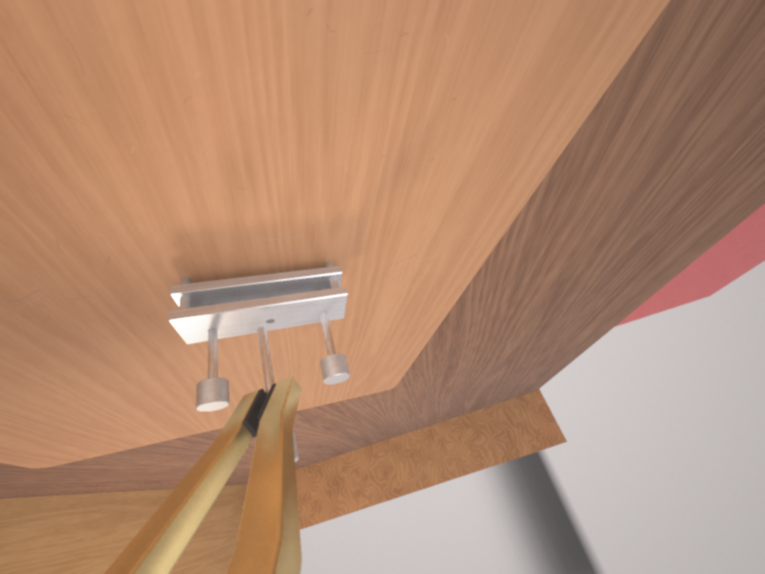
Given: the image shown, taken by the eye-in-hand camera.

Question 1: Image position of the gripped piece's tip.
(261, 326)
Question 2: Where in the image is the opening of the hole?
(270, 321)
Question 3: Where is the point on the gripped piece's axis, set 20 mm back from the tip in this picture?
(266, 358)
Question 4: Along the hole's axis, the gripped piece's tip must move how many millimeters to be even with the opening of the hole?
6.7 mm
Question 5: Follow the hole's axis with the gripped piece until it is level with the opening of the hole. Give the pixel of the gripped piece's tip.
(260, 316)
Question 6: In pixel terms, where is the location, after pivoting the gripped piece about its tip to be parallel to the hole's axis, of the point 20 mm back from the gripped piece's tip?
(264, 359)
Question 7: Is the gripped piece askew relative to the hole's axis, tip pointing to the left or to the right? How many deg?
2.7° left
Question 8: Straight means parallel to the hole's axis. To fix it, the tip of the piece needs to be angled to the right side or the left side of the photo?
It needs to be angled to the right side.
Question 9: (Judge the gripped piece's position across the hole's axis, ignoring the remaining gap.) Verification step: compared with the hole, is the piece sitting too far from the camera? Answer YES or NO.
NO
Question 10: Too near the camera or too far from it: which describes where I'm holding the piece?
Too near the camera.
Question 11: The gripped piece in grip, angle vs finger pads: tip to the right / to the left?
left
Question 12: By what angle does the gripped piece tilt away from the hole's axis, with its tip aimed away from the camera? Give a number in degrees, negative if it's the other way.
1.9
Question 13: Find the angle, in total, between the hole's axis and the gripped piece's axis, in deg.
3.3
